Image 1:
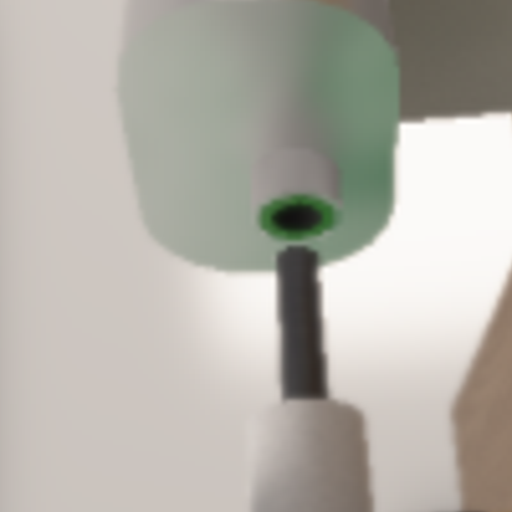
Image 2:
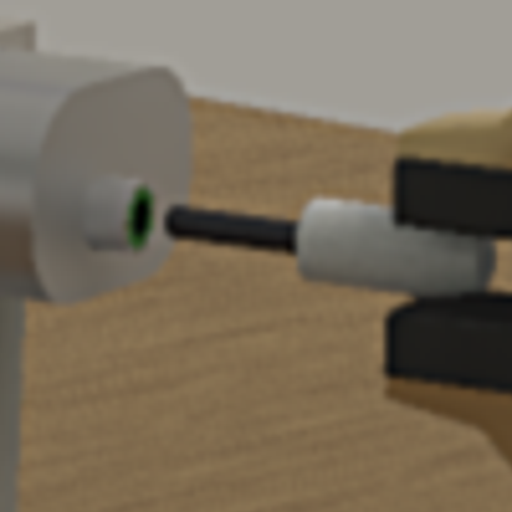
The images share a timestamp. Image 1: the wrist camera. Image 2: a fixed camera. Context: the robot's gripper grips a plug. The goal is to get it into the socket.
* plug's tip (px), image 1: [297, 253]
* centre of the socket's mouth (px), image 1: [297, 217]
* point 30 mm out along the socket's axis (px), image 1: [314, 508]
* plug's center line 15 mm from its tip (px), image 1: [304, 393]
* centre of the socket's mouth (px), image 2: [140, 218]
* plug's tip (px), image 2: [168, 221]
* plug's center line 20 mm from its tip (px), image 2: [329, 242]
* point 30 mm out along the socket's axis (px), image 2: [382, 249]
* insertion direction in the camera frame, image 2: [-0.88, -0.11, 0.47]
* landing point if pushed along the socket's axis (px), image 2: [138, 217]
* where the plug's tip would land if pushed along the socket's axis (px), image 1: [295, 221]
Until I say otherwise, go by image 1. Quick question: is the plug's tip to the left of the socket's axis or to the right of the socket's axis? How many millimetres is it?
0.2 mm left
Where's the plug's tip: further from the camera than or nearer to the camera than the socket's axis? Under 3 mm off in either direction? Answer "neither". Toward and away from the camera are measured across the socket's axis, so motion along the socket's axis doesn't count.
neither
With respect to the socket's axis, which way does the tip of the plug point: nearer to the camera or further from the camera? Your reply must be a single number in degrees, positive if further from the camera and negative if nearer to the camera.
0
